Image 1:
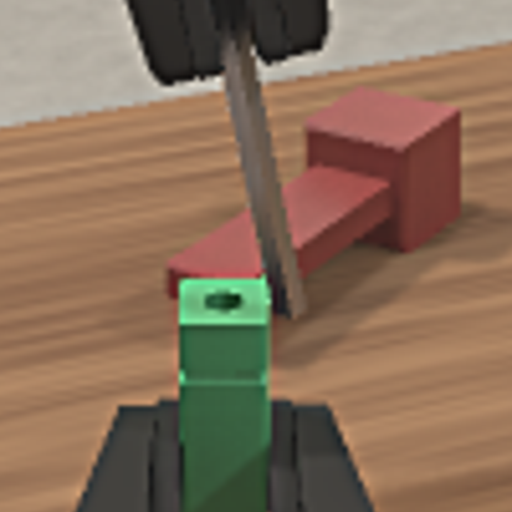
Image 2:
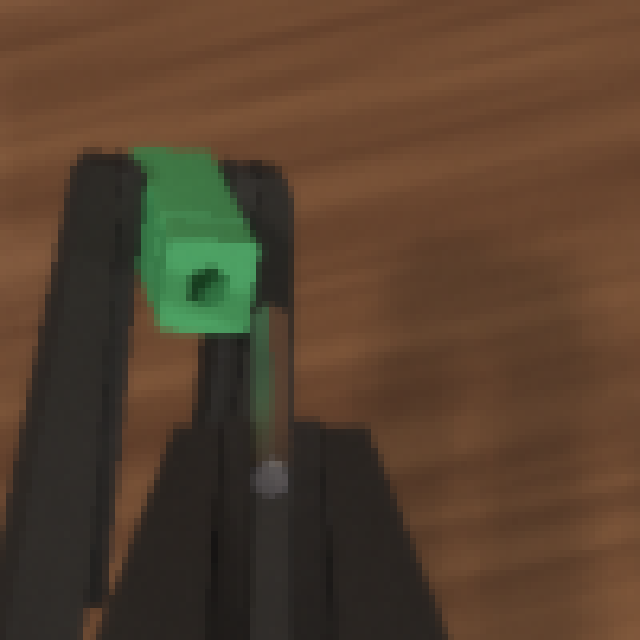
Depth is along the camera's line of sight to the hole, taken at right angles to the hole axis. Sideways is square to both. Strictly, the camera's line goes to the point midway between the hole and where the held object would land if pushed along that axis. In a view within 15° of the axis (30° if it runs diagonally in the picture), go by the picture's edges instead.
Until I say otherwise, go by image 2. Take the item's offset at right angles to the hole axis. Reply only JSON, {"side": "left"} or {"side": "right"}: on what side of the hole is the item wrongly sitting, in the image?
{"side": "right"}
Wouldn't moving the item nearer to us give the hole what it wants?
Yes
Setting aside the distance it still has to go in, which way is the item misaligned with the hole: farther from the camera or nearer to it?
Farther
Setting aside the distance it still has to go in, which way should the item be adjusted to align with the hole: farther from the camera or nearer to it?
Nearer
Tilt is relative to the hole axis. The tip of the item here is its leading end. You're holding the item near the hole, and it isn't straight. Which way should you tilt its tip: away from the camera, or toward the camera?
toward
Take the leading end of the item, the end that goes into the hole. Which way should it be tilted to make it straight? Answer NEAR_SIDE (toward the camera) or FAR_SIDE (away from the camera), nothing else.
NEAR_SIDE
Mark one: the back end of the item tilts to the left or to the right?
left
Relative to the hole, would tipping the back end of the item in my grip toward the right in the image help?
Yes
